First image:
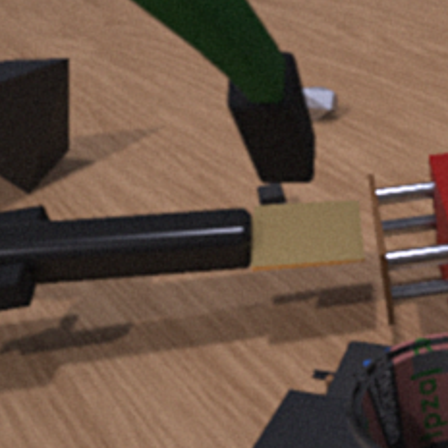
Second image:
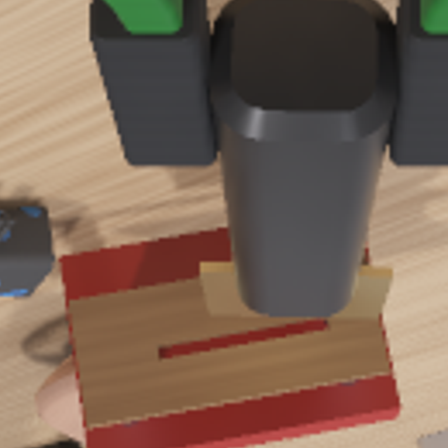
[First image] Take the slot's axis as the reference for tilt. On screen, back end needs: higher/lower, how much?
Lower, 3°

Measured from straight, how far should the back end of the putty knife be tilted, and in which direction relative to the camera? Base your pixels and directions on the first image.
2°, away from the camera

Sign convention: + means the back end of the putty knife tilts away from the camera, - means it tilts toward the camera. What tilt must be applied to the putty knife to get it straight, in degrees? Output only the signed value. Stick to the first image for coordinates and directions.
+2

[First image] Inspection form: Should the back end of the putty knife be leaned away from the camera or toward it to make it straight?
The back end should be leaned 2° away from the camera.

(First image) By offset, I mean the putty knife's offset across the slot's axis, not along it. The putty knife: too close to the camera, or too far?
Too far

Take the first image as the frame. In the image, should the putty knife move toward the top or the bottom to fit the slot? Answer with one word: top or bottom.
bottom

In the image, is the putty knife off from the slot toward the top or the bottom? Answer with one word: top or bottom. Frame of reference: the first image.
top

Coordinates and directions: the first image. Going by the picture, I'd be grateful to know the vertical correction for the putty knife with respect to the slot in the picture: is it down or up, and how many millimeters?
Down, 3 mm
